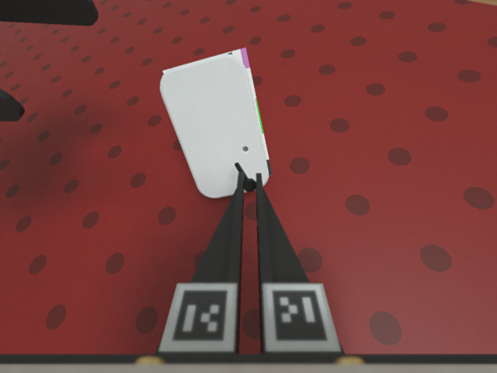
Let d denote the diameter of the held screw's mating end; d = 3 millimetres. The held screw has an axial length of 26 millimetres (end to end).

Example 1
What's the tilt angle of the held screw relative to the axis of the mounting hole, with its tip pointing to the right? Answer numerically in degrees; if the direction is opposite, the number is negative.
-19
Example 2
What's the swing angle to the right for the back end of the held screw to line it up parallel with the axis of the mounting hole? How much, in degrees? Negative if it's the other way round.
-19
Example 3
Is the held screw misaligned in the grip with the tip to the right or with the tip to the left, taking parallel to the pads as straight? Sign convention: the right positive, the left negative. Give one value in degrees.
-19
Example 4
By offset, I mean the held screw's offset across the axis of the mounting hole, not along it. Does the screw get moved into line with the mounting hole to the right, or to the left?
right
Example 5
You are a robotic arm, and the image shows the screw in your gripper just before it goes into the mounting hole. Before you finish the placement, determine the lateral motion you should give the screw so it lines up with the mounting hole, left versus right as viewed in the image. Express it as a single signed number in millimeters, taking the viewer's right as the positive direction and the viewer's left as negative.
+4.4 mm
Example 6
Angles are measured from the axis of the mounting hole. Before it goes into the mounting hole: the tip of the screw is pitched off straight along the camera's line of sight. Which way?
Toward the lens
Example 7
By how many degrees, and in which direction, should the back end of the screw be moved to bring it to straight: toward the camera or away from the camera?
4°, toward the camera
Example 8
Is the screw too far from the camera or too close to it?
Too far from the camera, by 5.1 mm.
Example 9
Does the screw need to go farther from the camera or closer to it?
Closer to the camera, by 5.1 mm.
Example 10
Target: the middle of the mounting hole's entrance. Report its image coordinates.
(245, 149)
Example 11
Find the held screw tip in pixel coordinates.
(236, 164)
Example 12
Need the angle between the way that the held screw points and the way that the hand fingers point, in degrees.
19
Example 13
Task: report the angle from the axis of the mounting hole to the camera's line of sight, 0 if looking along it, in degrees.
17
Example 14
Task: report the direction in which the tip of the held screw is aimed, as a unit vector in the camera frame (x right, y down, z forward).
[-0.32, -0.52, 0.79]
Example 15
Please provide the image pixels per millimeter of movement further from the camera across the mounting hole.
1.5
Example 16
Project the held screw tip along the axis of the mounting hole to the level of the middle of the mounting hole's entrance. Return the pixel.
(237, 156)
